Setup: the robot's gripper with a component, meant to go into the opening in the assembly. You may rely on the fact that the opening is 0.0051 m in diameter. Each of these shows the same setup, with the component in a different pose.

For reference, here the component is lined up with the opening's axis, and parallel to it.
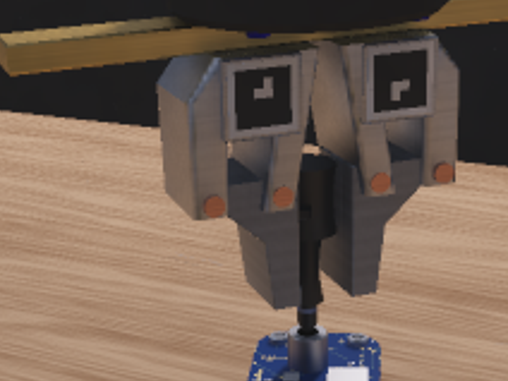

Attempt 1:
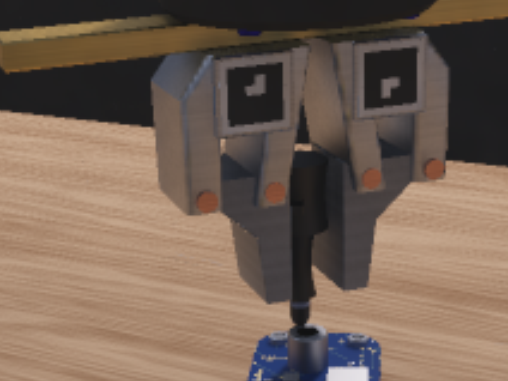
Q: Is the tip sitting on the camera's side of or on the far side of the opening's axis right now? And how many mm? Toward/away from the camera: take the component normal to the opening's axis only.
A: Far side, 4 mm
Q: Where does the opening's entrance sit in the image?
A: [307, 331]

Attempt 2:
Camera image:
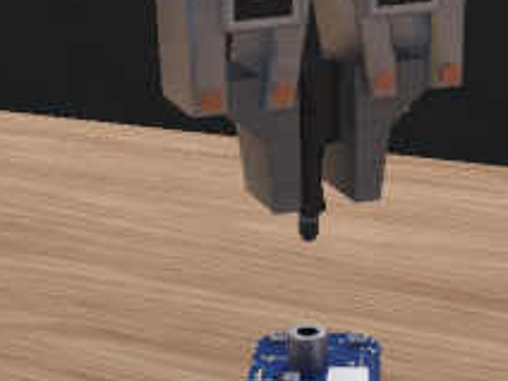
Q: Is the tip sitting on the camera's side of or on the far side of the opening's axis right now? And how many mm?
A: Far side, 1 mm
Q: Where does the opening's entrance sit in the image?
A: [307, 331]

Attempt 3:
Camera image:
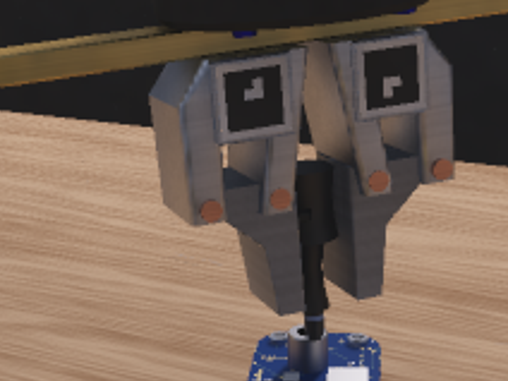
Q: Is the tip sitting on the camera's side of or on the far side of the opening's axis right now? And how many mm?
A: Camera's side, 4 mm
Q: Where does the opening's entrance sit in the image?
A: [307, 331]

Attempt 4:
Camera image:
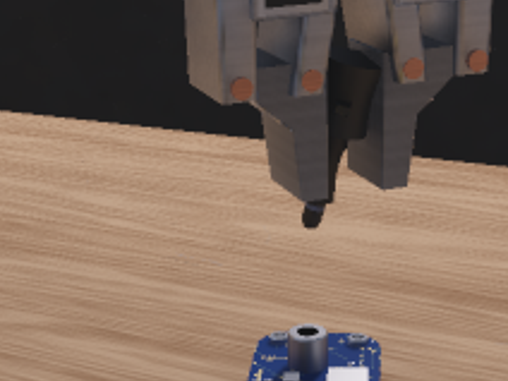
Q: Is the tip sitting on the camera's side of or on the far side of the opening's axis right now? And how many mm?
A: Far side, 3 mm
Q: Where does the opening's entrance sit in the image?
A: [307, 331]

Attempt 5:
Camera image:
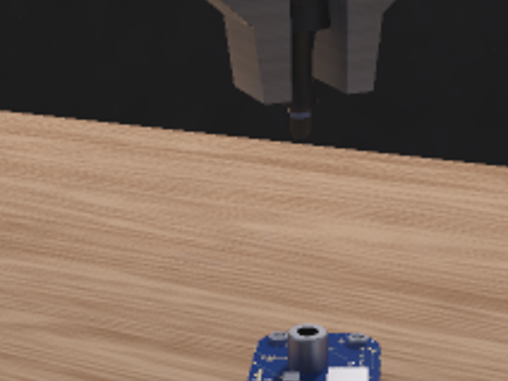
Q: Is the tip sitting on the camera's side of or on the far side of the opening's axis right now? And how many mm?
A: 0 mm
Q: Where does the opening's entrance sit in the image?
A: [307, 331]

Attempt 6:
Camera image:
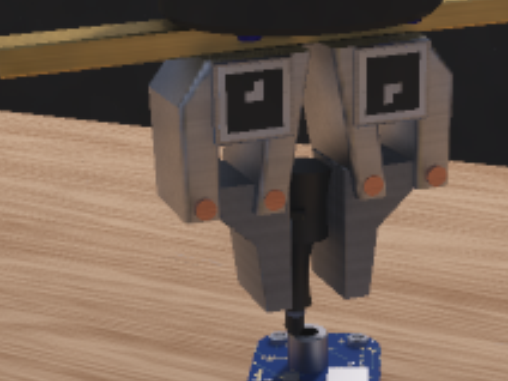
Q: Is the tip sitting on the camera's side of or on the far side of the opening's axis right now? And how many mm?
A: Camera's side, 1 mm
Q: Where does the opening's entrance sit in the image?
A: [307, 331]

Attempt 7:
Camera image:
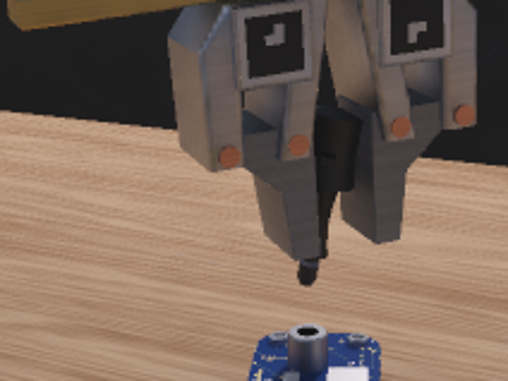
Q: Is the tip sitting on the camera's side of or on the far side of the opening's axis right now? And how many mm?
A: Far side, 1 mm
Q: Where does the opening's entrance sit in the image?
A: [307, 331]
